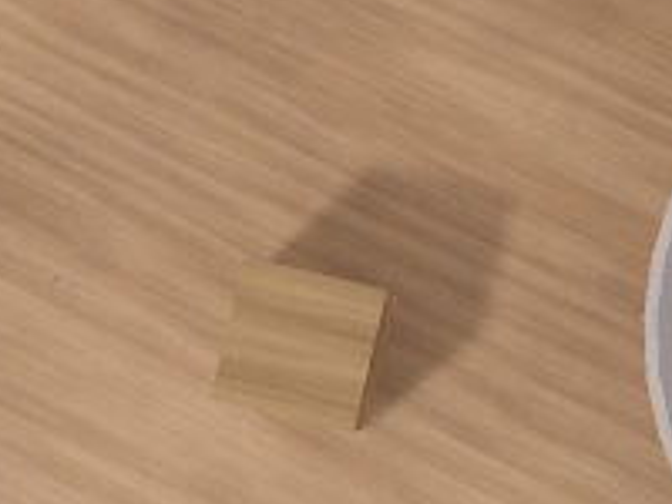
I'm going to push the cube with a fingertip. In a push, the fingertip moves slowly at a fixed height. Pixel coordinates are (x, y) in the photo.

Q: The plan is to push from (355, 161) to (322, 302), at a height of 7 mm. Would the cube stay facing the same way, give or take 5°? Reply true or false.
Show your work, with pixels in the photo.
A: In the photo, it goes mostly down.
The center of mass is at (306, 345). Projected to the push's height, it's at (311, 346).
The push's line passes through the center of mass.
Pushing down, through the center of mass, slides it with almost no turn.
Answer: true
